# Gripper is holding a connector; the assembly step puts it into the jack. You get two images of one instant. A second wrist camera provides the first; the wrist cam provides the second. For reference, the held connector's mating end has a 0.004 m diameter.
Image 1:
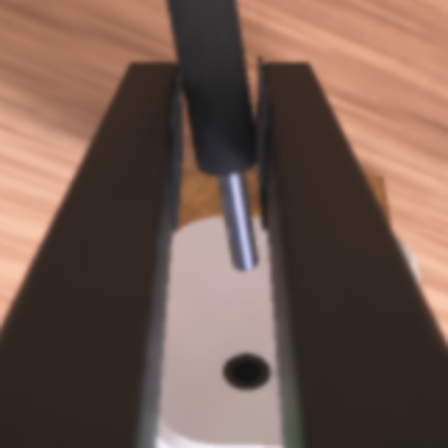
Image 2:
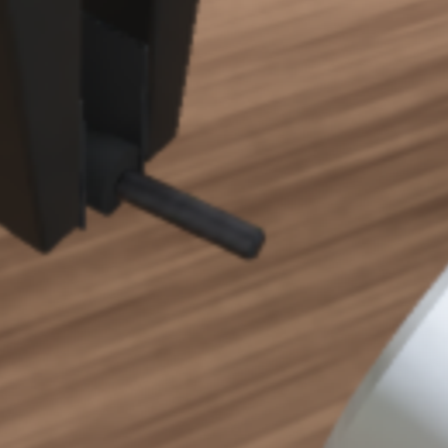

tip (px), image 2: [259, 247]
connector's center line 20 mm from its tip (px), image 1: [226, 146]
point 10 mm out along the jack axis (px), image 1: [247, 325]
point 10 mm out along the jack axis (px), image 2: [334, 282]
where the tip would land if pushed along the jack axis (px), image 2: [400, 350]
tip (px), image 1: [246, 266]

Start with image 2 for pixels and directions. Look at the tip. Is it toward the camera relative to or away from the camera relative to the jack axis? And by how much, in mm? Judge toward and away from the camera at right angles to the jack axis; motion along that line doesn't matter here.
2 mm away

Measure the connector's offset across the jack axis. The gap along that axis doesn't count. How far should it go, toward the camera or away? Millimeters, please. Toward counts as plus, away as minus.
+2 mm
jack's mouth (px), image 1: [246, 371]
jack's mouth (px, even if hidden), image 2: [408, 336]
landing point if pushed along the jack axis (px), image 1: [244, 359]

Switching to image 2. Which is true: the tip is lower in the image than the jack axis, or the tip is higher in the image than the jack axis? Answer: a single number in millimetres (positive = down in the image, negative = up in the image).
2
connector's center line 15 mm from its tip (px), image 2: [143, 191]
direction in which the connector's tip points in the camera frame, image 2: [0.84, 0.42, -0.34]

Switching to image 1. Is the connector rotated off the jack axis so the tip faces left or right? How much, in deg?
9 degrees right

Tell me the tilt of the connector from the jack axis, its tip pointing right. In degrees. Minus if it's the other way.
9
